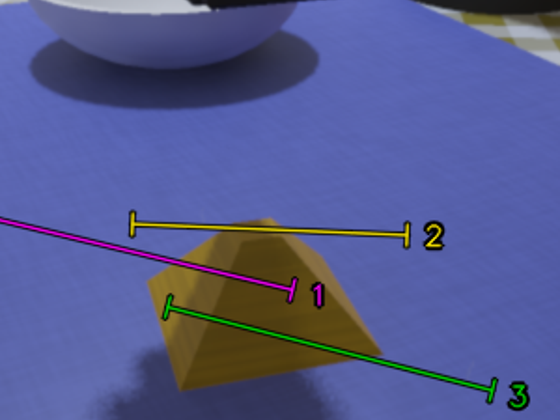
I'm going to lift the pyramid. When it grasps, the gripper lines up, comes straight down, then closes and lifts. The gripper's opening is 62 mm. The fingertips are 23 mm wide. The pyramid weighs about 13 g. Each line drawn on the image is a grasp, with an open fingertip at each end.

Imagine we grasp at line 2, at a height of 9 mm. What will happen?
It slips out of the fingers as they lift.
